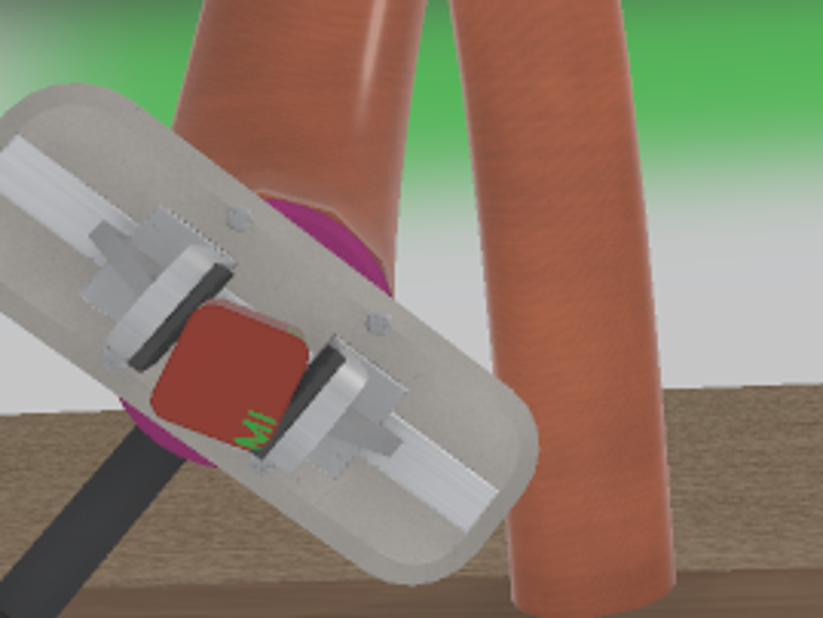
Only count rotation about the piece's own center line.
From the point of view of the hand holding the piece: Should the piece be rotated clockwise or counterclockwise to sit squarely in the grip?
counterclockwise

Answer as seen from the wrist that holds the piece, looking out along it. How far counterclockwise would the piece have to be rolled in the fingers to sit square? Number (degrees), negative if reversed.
15
